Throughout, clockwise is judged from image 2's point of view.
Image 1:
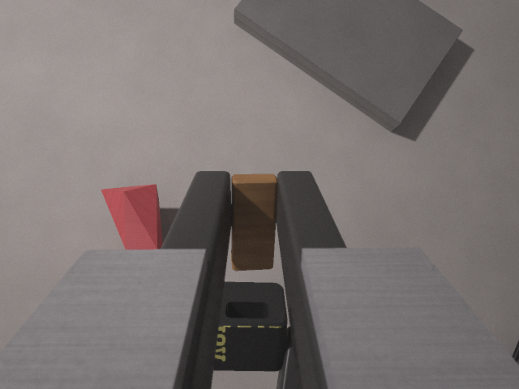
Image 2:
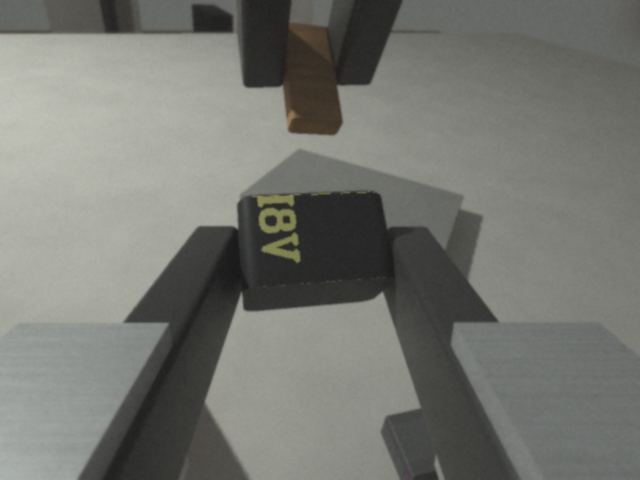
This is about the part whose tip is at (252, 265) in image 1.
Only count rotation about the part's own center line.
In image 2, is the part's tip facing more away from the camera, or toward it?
Toward
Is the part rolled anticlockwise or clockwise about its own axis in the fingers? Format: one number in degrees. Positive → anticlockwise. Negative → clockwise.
-7
